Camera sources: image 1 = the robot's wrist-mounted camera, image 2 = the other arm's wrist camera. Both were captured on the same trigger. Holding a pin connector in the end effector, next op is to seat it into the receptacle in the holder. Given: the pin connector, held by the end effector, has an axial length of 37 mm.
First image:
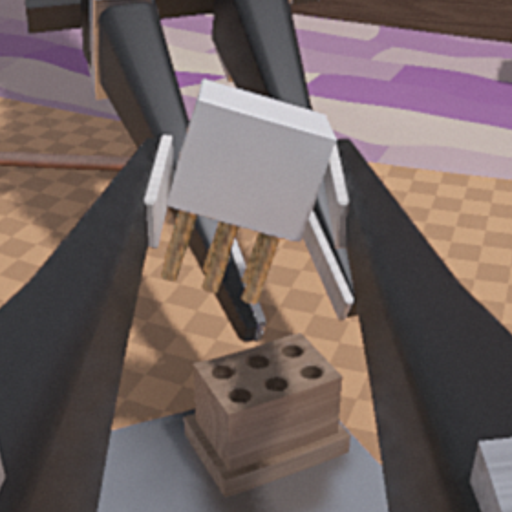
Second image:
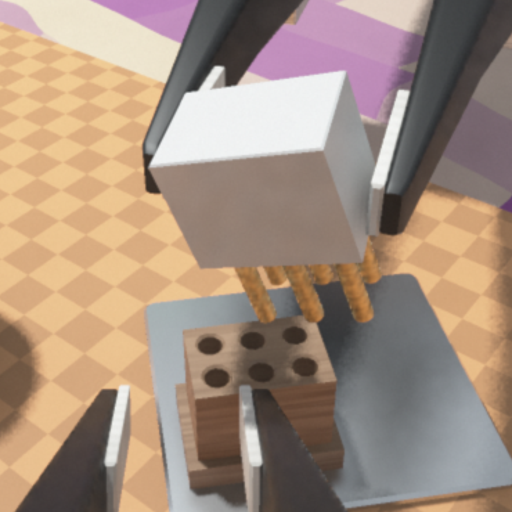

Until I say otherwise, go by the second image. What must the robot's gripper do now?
Tilt the pin connector's upper end 18 deg right and 5 deg away from the camera, pivoting on its leading end. Roll it 26 deg counterclockwise, as seen from its upper end. Shift the pin connector 10.2 mm left and 6.0 mm away from the camera. Then guide it straight in.
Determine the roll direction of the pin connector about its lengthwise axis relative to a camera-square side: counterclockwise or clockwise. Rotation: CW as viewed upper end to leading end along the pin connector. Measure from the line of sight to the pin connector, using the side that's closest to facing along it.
clockwise
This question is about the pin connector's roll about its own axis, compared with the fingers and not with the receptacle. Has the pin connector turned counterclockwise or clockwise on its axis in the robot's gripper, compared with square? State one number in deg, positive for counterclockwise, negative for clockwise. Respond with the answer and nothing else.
1
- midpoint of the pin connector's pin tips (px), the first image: [210, 280]
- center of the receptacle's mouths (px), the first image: [267, 371]
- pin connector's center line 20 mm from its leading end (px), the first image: [240, 188]
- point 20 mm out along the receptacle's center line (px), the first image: [268, 293]
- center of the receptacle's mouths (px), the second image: [256, 354]
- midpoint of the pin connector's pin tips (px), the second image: [319, 295]
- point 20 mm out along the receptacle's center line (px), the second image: [257, 270]
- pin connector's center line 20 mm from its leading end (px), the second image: [282, 205]
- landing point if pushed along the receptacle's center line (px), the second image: [313, 382]
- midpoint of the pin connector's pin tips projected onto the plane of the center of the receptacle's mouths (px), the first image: [212, 359]
